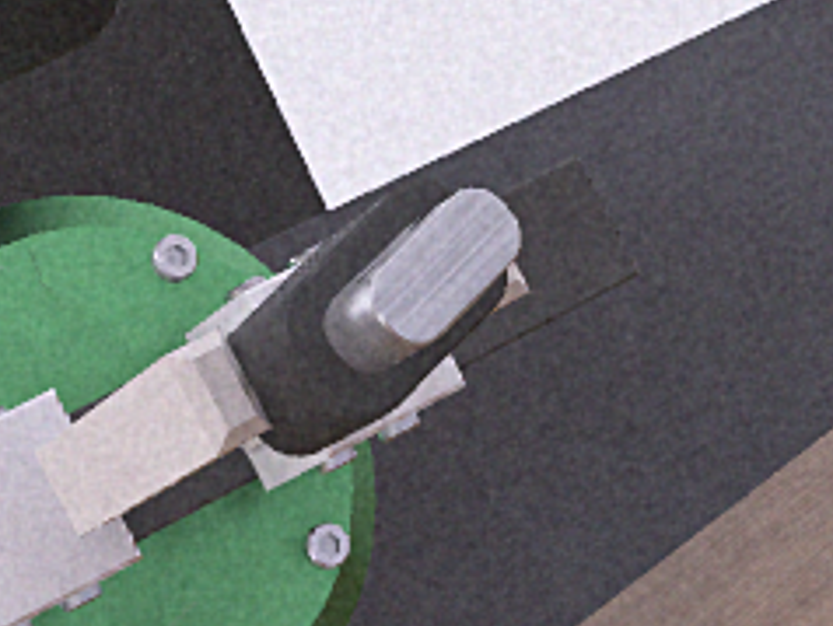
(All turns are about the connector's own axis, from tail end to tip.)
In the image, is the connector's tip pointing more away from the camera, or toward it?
Toward
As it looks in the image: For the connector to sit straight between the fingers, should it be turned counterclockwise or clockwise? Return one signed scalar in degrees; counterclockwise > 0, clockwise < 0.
-15.7
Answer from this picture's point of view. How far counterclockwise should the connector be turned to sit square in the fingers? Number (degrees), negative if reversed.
-15.7
